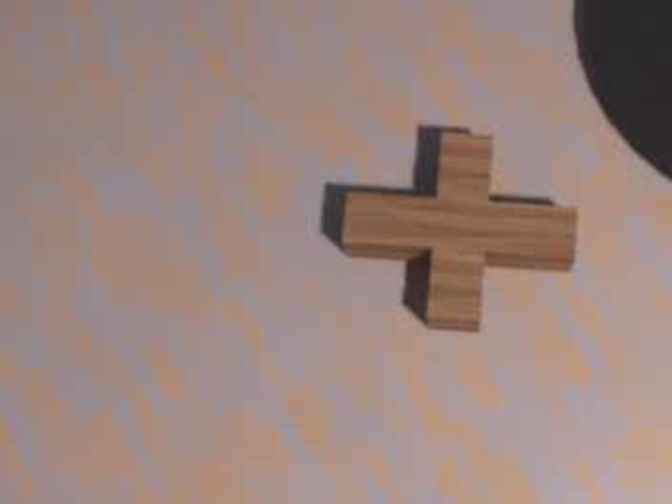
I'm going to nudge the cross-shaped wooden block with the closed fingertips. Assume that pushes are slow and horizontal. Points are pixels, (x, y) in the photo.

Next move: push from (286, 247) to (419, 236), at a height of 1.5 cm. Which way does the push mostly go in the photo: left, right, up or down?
right

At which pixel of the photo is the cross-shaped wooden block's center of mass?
(460, 232)

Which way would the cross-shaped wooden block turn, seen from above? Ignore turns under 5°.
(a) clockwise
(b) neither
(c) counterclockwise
b
